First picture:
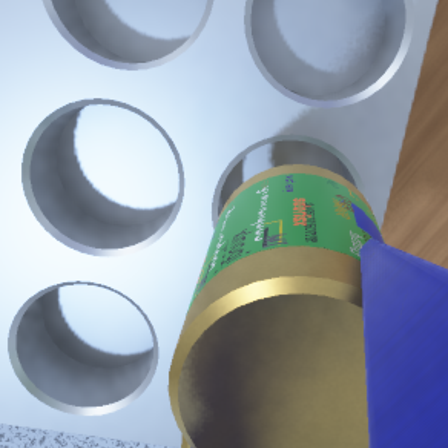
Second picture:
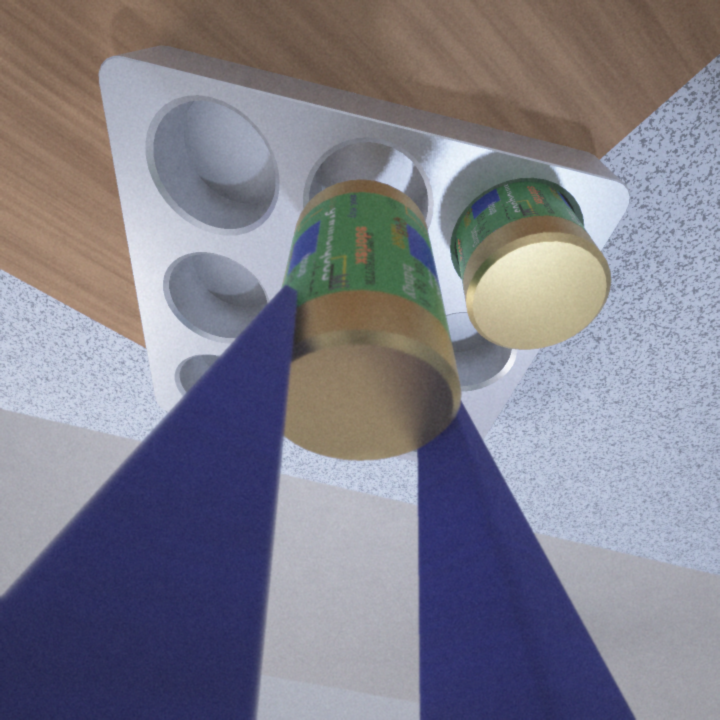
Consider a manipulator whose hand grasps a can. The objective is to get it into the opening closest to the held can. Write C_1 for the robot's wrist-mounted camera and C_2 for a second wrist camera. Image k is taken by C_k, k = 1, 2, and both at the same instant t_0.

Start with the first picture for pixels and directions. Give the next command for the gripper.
Tilt the can's tail end 6° to the right and 4° toward the viewer, pivoting on its leading end. Then guide it straight in.

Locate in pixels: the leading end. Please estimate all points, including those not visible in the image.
(296, 240)

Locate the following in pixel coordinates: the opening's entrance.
(290, 213)

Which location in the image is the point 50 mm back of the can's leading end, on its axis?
(298, 336)

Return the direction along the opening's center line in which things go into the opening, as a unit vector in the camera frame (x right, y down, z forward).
[-0.04, -0.28, 0.96]

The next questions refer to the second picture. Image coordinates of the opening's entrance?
(367, 208)

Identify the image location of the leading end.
(361, 243)

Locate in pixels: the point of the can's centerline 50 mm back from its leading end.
(360, 345)

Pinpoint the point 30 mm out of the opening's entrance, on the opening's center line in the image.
(360, 243)

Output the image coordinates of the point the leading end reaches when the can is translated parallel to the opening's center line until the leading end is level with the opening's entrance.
(368, 209)

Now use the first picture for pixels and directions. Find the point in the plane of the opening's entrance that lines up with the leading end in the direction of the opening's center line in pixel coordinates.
(288, 214)
